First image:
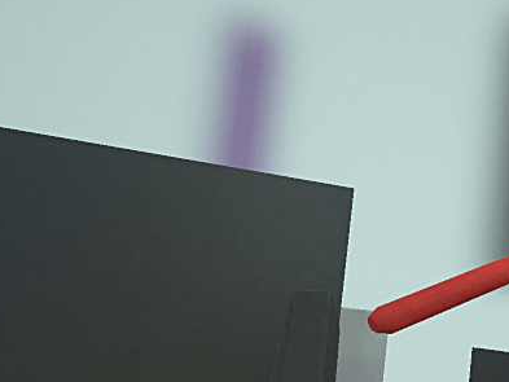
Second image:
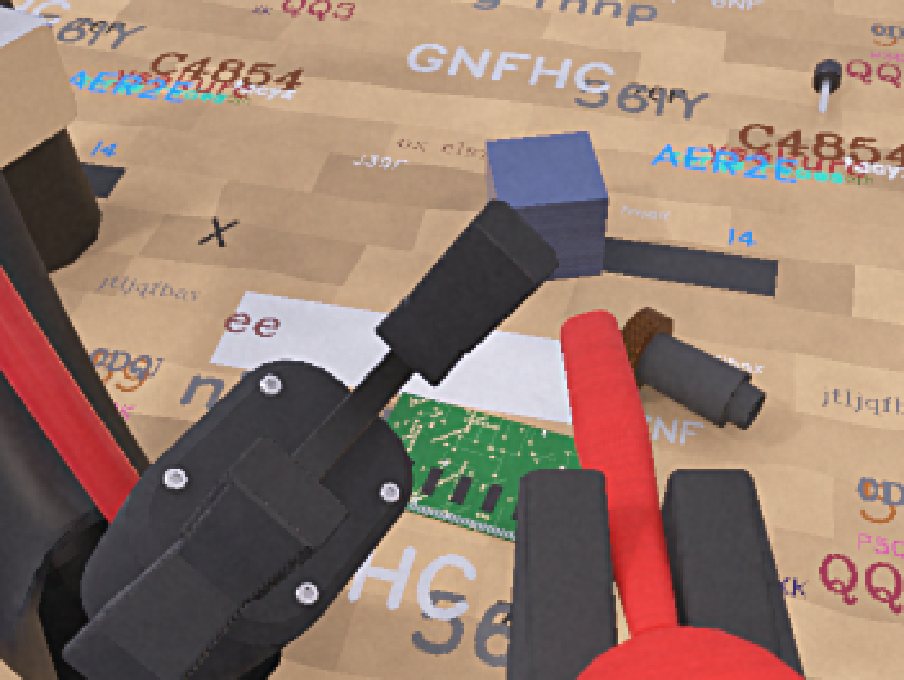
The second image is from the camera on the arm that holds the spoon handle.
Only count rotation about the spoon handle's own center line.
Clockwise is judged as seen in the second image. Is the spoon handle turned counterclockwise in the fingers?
Yes
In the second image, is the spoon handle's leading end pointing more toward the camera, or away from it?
Away
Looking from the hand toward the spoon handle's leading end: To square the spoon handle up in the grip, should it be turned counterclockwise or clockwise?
Clockwise
